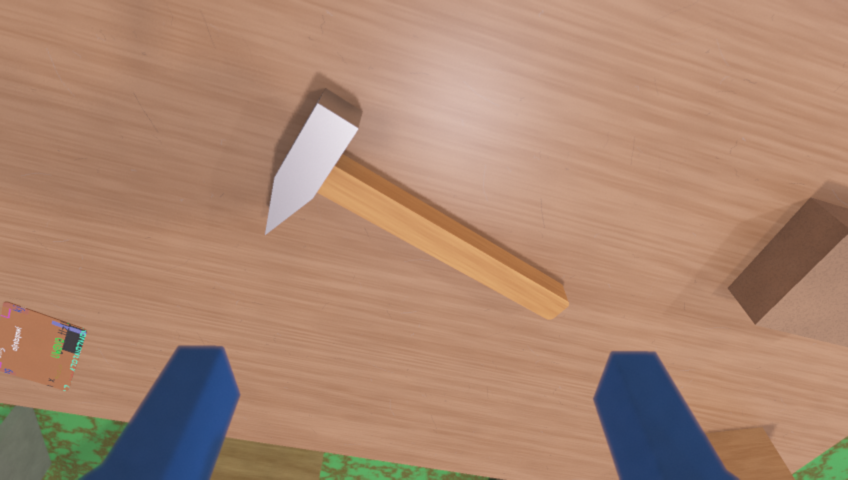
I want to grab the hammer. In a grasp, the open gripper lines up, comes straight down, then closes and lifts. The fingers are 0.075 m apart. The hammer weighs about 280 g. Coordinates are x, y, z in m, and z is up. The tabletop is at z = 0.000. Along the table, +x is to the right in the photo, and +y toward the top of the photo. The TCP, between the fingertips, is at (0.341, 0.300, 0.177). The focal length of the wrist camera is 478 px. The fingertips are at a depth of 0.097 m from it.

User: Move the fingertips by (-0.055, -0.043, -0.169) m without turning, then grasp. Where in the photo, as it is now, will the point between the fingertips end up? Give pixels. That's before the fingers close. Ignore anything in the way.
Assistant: (319, 168)

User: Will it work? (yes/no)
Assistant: yes

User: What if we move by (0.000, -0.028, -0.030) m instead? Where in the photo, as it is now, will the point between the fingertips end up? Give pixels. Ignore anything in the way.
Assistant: (419, 349)

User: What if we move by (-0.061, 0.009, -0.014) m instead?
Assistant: (137, 292)

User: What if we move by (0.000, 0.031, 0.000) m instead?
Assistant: (416, 253)
